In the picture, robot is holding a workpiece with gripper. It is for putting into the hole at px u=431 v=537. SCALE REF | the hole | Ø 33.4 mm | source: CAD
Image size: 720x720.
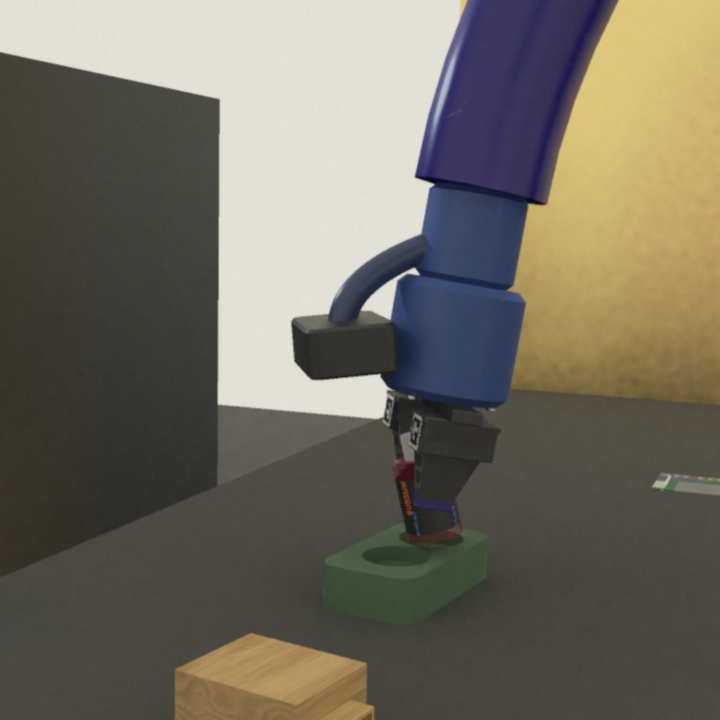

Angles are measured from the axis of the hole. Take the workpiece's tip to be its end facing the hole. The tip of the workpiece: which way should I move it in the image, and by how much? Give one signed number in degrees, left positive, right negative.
13°

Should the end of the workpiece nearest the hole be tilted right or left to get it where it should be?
left

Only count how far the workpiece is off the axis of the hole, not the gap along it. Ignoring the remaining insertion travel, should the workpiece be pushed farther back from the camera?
Yes.

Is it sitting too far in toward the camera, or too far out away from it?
Too far in toward the camera

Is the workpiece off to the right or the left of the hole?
It's off to the right.

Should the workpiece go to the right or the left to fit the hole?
It should go to the left.

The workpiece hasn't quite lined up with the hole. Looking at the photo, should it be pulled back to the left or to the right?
It should be pulled back to the left.
